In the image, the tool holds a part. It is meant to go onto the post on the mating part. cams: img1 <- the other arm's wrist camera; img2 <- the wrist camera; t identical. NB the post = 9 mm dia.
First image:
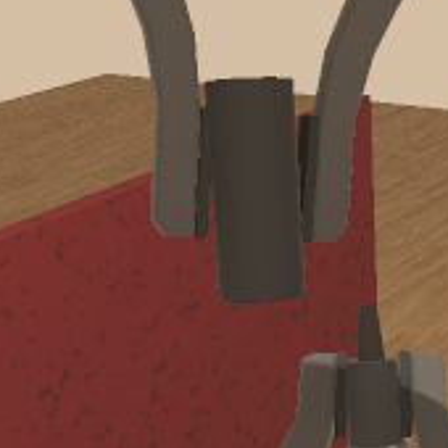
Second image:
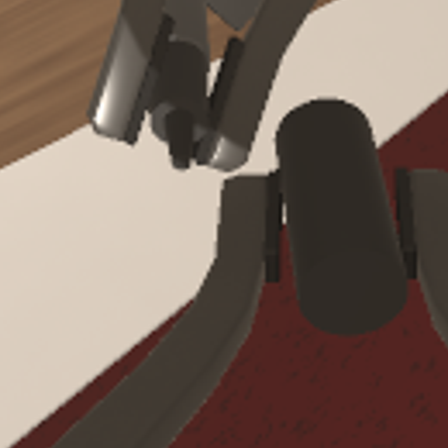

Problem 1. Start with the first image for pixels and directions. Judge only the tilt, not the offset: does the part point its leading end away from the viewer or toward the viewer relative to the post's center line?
Away
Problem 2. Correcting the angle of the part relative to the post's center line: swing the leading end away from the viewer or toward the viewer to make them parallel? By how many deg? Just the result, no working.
Toward, 3°
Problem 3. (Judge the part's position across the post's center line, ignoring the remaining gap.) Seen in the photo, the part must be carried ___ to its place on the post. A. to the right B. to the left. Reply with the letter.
A
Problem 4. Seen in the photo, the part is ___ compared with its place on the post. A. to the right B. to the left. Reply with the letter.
B
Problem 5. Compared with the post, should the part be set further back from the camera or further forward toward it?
Further back
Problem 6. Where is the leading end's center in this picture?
(262, 297)
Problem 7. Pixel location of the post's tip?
(367, 303)
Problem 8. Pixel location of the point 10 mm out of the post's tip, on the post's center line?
(363, 239)
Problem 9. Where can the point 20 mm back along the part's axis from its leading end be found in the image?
(253, 159)
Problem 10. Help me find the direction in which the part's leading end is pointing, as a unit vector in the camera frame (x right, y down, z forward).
[0.04, 0.98, 0.17]
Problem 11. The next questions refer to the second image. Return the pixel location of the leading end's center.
(323, 137)
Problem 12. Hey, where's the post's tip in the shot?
(181, 162)
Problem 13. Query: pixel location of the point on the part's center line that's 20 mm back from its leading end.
(341, 233)
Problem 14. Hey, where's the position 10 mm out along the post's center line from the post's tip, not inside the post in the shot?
(184, 211)
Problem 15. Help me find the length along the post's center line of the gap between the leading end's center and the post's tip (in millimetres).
2.8 mm
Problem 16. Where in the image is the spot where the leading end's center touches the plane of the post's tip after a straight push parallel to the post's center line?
(321, 125)
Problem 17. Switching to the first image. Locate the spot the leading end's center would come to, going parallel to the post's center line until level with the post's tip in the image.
(263, 316)
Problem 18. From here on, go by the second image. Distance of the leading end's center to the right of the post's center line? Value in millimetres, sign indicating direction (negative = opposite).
18.8
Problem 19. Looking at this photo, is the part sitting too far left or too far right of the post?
It's sitting too far right.
